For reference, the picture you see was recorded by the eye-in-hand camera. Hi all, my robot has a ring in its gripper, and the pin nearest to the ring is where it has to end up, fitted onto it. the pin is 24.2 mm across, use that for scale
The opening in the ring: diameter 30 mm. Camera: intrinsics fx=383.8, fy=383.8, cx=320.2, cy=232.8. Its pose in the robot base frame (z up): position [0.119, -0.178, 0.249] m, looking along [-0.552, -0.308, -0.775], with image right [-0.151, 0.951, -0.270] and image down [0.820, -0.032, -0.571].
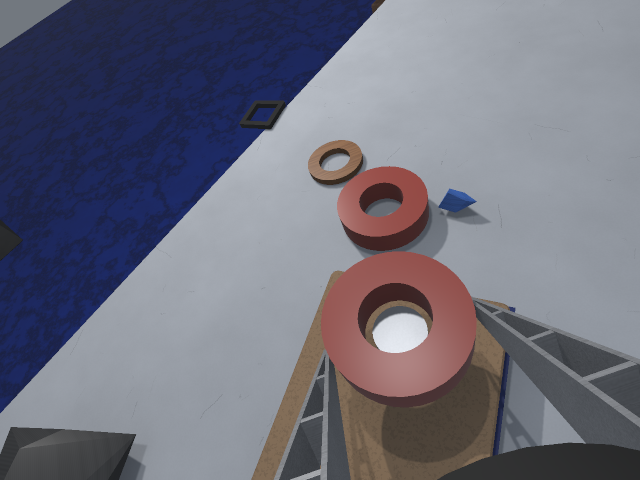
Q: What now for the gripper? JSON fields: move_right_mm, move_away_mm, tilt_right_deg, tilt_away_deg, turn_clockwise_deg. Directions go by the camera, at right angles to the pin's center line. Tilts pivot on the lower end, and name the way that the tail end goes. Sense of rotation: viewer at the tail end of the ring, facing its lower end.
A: {"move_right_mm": 0.3, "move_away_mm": 1.2, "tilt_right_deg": 0, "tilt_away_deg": 0, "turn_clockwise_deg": 0}

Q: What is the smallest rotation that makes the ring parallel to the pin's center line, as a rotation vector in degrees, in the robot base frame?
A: [0, 0, 0]

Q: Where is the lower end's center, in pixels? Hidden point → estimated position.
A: [399, 332]

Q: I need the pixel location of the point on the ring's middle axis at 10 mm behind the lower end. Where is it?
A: [396, 323]

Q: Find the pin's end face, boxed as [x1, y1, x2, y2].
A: [372, 306, 427, 358]

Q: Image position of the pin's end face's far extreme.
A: [392, 306]

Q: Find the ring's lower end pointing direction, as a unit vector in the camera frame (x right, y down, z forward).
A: [0.27, 0.57, 0.77]

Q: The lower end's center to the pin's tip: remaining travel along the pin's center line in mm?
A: 2 mm

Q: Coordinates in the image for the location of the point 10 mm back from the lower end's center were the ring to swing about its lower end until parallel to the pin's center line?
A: [396, 323]

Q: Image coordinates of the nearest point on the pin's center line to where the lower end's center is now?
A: [399, 329]

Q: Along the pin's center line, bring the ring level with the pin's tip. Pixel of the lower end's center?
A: [399, 333]
